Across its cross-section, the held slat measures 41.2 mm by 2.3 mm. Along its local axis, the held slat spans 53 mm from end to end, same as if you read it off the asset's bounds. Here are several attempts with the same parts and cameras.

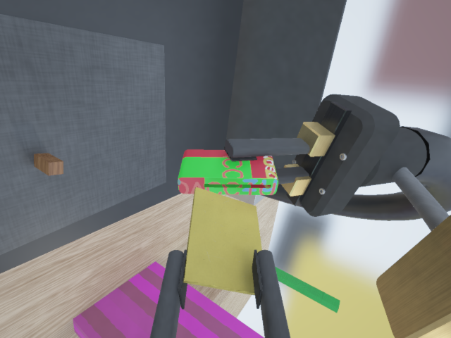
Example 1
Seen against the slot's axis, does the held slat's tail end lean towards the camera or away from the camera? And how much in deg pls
Away, 1.5 degrees
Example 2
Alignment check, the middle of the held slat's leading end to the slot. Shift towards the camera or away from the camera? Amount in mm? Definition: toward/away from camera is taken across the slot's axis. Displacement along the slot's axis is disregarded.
Towards, 4.1 mm
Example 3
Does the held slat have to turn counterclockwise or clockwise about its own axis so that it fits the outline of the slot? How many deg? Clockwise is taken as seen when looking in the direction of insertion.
Counterclockwise, 24.9 degrees
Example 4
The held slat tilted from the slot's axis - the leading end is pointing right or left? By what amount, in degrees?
Left, 0.4 degrees
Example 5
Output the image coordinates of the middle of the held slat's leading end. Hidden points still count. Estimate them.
(226, 197)
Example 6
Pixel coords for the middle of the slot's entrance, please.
(237, 186)
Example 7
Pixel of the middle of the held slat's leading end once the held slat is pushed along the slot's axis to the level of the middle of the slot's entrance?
(226, 190)

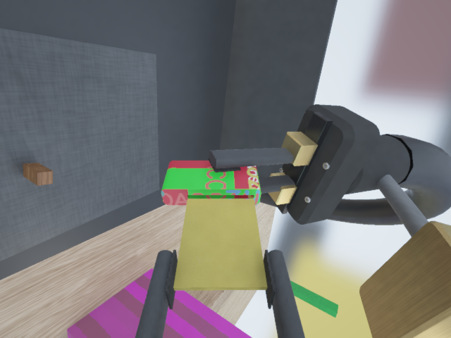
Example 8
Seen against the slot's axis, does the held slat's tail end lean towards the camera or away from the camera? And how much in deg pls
0.0 degrees
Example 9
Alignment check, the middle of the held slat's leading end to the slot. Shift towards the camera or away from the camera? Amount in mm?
0.0 mm
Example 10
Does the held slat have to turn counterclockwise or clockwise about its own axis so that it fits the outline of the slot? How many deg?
0.0 degrees
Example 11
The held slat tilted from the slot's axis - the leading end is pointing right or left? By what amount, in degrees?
0.0 degrees
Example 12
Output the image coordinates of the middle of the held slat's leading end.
(220, 199)
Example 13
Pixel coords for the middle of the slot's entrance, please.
(220, 196)
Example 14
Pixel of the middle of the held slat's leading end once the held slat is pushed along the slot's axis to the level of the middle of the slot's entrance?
(220, 196)

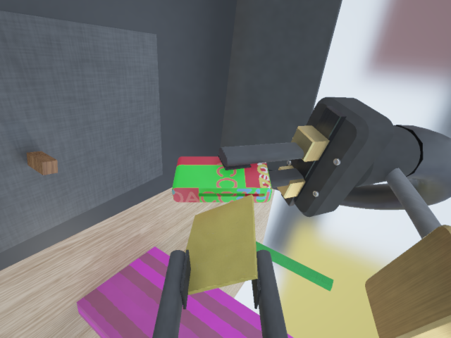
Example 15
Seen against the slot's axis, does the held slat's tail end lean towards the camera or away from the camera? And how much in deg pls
Towards, 12.8 degrees
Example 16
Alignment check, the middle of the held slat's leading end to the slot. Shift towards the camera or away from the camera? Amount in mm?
Towards, 5.9 mm
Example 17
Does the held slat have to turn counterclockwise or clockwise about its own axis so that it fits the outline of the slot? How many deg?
Clockwise, 29.7 degrees
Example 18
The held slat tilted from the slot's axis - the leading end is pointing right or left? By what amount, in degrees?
Right, 4.6 degrees
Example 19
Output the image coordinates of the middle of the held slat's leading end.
(223, 206)
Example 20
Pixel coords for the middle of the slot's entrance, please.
(231, 194)
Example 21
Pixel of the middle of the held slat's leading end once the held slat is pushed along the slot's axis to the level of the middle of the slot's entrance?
(223, 200)
